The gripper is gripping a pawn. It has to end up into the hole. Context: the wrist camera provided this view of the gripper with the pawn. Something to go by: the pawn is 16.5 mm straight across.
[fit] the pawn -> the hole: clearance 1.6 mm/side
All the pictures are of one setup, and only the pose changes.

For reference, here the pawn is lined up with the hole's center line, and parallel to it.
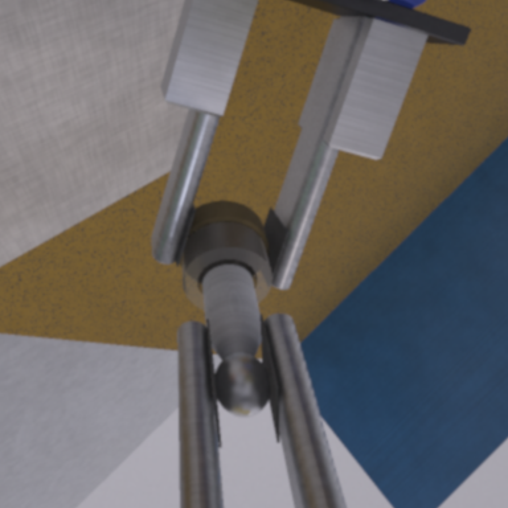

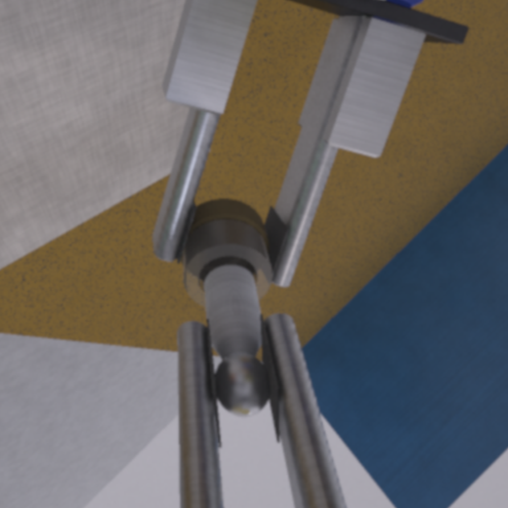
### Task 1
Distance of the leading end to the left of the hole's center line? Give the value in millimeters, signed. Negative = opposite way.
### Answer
0
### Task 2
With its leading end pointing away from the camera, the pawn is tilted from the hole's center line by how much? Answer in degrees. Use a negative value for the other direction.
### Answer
+1
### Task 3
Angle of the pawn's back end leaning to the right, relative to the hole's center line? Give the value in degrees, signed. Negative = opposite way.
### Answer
-1
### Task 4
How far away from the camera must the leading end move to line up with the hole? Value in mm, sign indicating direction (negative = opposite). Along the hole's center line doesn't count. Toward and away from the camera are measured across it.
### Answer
0

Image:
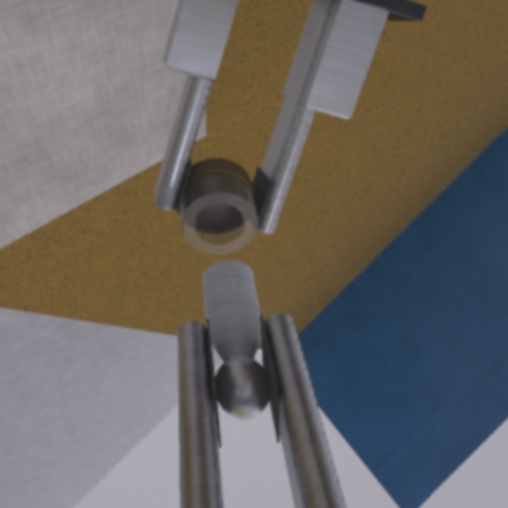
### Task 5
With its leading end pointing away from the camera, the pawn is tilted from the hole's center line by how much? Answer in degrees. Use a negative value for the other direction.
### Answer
-7
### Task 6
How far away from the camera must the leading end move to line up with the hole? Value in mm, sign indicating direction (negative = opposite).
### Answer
+2

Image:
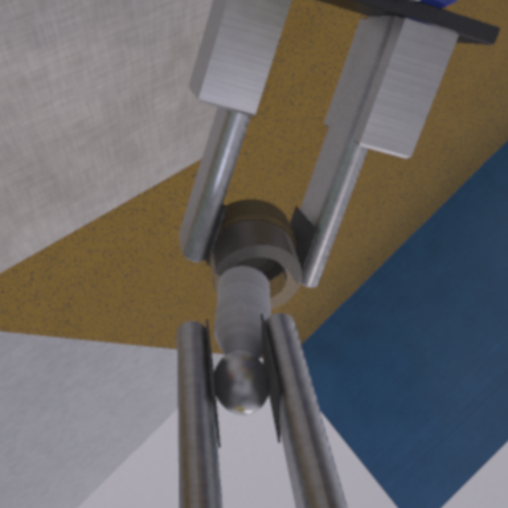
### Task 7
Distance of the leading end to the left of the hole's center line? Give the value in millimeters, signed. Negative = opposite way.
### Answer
+5
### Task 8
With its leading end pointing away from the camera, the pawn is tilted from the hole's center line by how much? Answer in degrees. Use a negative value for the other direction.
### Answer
+4
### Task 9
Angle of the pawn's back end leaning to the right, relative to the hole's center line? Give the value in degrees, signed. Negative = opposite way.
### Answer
-9

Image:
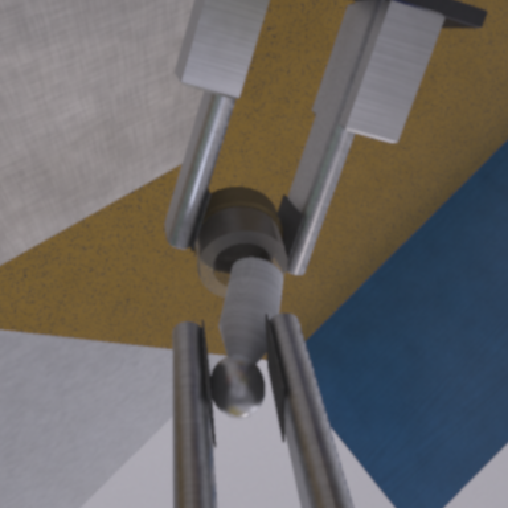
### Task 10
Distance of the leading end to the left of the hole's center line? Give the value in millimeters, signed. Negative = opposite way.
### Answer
-4
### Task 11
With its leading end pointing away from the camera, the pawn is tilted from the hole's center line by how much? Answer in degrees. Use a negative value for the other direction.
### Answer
-9
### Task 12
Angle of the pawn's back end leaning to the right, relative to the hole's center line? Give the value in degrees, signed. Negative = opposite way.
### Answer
-19

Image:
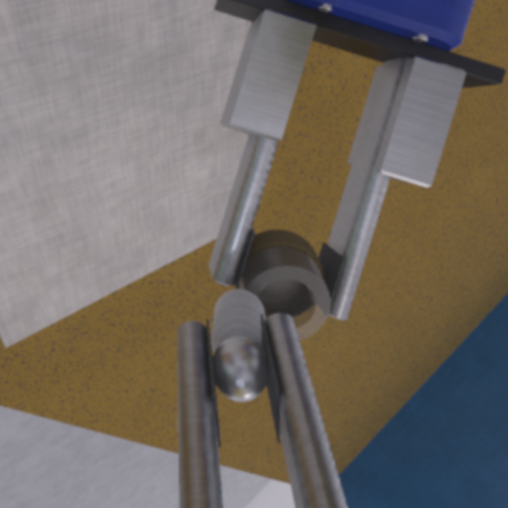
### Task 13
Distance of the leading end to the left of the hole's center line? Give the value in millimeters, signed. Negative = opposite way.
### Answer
+16
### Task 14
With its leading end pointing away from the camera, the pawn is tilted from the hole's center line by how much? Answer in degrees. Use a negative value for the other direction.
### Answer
+15
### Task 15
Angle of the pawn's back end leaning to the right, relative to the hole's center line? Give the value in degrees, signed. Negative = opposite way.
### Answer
-1

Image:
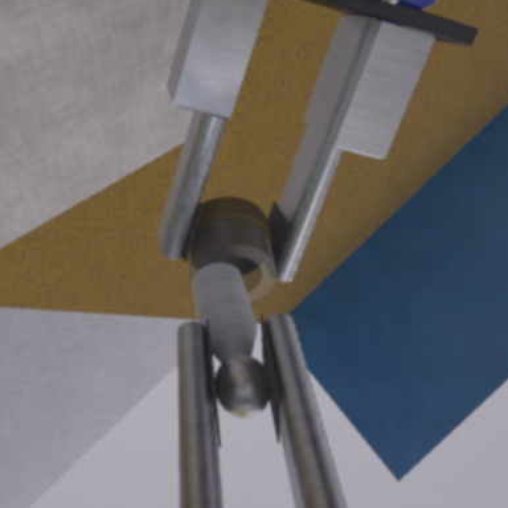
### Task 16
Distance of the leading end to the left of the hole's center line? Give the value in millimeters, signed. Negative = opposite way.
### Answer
+6
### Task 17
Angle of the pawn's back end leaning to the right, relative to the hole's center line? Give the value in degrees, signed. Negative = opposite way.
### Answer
+6
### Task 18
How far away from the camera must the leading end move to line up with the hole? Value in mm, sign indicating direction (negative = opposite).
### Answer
+5

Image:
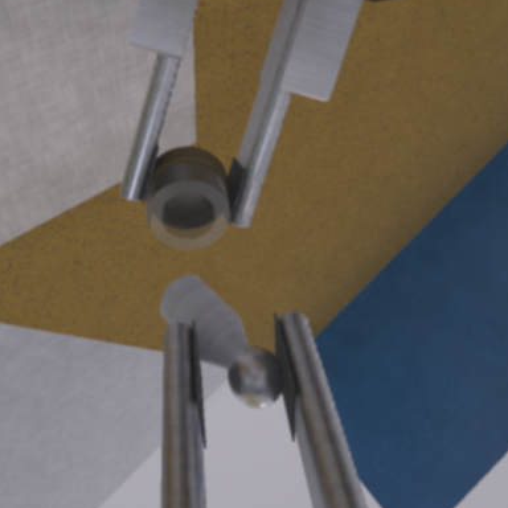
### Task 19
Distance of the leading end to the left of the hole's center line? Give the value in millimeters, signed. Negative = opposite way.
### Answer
+3
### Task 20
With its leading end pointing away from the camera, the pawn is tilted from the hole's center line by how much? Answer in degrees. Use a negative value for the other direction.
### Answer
+1
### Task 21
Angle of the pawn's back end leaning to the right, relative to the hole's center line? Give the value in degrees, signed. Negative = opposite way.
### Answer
+33
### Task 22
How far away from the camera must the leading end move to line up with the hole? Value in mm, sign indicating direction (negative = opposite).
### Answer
-15
